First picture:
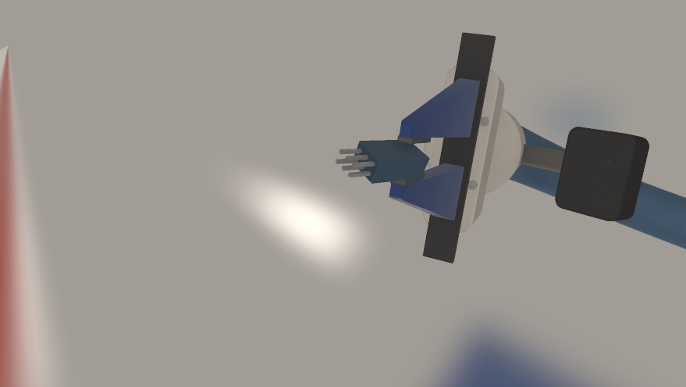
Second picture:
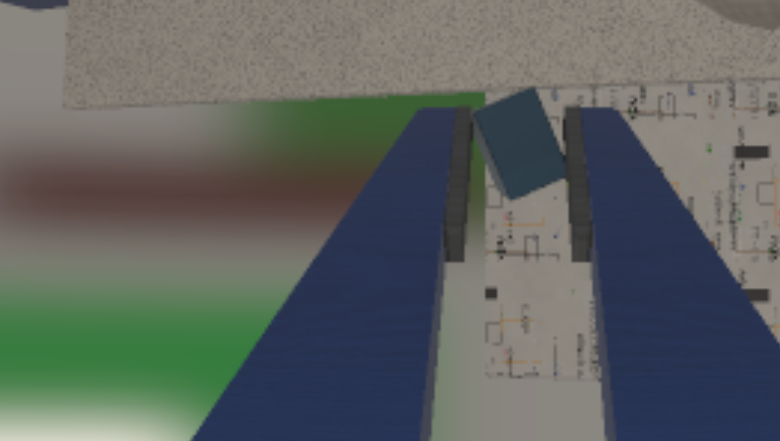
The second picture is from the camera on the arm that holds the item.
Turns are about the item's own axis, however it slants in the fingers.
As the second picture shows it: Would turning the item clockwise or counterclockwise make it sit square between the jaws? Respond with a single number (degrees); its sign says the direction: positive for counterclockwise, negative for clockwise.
-23

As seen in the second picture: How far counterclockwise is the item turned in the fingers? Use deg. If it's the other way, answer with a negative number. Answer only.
23

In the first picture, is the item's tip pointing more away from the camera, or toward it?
toward
